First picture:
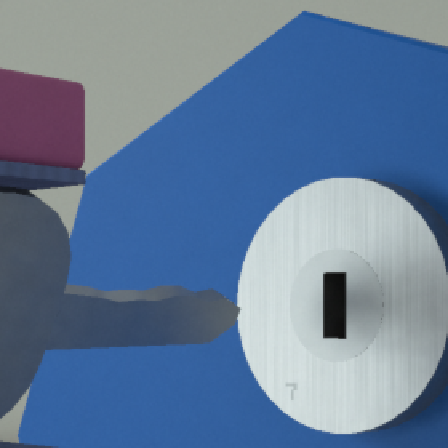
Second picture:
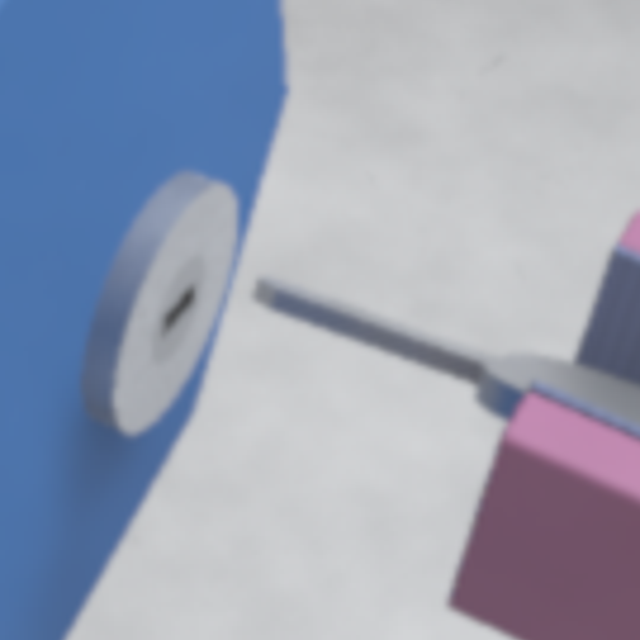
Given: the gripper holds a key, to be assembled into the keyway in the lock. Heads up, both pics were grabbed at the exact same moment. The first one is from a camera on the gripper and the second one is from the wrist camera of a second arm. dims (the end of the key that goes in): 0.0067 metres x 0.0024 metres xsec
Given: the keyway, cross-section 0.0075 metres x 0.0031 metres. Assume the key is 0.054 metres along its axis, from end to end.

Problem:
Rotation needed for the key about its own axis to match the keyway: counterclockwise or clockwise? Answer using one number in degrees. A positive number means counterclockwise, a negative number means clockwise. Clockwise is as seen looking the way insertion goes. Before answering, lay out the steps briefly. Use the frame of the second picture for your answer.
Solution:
Across its tip, its midline runs from [255, 298] to [261, 276]
Matched to the keyway, that would run from [257, 296] to [259, 278]
So it's rolled about 29° clockwise
Answer: 29
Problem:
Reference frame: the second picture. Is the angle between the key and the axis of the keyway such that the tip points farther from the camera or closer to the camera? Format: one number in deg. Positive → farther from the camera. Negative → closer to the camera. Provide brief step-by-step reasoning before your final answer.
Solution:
If it were straight, the key would be seen about 74° from end-on
It's seen about 72° from end-on
Its tail end leans 74 - 72 = 2° closer to the camera, so its tip points farther from the camera
Answer: 2
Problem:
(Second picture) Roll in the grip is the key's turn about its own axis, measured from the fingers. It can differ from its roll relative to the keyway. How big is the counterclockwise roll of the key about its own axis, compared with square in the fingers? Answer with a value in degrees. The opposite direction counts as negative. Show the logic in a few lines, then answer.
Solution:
Across its tip, its midline runs from [255, 298] to [261, 276]
Square in the fingers, that would run from [257, 296] to [259, 278]
So it's rolled about 29° clockwise
Answer: -29
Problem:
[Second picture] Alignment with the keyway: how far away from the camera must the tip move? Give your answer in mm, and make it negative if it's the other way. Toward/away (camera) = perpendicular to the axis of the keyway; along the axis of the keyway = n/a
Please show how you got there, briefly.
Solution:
The second picture: tip at [258, 287], keyway at [178, 309]
The first picture: tip at [231, 311], keyway at [335, 305]
Let g be the gap along the axis, d the offset away from the second picture's camera, and s the offset downward in the second picture
s ≈ -5.3 mm
In the second picture it looks 6.9 mm out along the axis: 0.95 g + 0.3 d = 6.9
In the first picture it looks 0.8 mm across the axis (down is positive): -0.78 d + 0.63 s = 0.8
Solving: g = 8.9 mm, d = -5.3 mm
Answer: 5.3
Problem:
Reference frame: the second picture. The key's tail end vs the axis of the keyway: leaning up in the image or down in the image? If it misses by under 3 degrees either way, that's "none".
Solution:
none
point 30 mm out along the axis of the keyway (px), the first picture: [144, 303]
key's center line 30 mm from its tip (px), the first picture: [15, 315]
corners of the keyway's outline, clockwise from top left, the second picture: [195, 280], [192, 302], [161, 339], [164, 316]
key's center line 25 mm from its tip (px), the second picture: [480, 368]
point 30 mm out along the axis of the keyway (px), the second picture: [434, 412]
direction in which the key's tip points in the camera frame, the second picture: [-0.88, -0.30, 0.38]
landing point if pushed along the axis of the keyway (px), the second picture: [182, 257]
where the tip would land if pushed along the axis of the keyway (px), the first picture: [282, 311]
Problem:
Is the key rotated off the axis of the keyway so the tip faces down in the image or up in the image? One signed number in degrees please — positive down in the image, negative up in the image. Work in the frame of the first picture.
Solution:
-1
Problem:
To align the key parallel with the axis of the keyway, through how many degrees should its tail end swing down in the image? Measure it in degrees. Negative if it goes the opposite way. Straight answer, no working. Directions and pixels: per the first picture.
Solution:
-1
